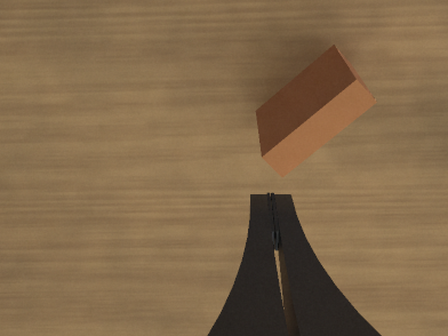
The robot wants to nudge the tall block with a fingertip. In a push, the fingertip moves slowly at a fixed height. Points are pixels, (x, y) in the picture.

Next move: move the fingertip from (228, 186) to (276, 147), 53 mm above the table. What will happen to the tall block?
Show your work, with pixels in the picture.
In the picture, it goes mostly right.
The center of mass is at (309, 106). Projected to the push's height, it's at (315, 121).
The push's line passes through the center of mass.
Pushing right, through the center of mass, slides it with almost no turn.
Answer: It slides along with almost no turn.
